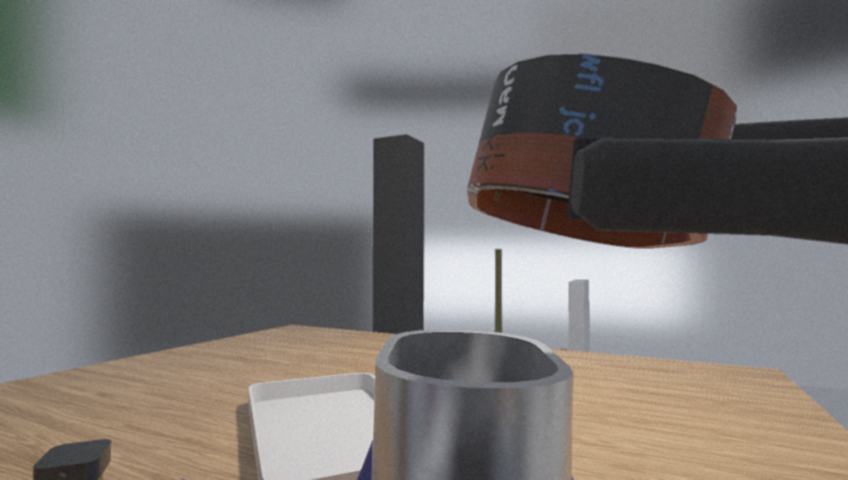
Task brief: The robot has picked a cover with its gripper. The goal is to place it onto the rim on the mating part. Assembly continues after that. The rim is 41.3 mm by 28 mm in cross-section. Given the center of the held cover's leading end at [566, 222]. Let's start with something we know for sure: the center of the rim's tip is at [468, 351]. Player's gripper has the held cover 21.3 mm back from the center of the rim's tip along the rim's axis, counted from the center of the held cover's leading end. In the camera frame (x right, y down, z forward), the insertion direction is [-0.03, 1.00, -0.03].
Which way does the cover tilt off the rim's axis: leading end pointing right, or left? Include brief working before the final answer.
Leading end at [566, 222]
10 mm back along its center line: [581, 163]
If it were straight, that would be at [567, 161]
The difference has a component of 14.1 px right
At about 6.41 px/mm, that's 14.1 / 6.41 = 2.2 mm
Its tail end leans asin(2.2 / 10) = 13° that way, so its leading end points left
So: left
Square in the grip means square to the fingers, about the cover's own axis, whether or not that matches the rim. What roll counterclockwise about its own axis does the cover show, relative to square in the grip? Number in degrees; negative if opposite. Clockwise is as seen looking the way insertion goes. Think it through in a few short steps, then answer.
Across its leading end, its midline runs from [467, 198] to [670, 247]
Square in the fingers, that would run from [467, 197] to [667, 248]
So it's rolled about 4° clockwise
So: -4
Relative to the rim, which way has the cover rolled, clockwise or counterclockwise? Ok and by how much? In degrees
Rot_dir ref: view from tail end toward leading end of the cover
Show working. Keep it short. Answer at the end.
Across its leading end, its midline runs from [467, 198] to [670, 247]
Matched to the rim, that would run from [467, 197] to [667, 248]
So it's rolled about 4° clockwise
So: clockwise, 4 degrees
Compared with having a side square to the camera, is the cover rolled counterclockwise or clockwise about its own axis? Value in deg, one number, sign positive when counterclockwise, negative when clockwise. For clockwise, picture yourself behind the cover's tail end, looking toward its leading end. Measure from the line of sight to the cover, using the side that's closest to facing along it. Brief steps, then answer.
Across its leading end, its midline runs from [467, 198] to [670, 247]
Square to the camera, that would run from [468, 200] to [676, 246]
So it's rolled about 9° counterclockwise
So: 9
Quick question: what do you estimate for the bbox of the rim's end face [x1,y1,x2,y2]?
[375, 329, 572, 388]
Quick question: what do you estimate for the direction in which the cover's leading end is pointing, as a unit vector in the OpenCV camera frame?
[-0.25, 0.97, -0.02]
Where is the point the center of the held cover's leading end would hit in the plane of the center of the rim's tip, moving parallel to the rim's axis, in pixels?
[563, 354]
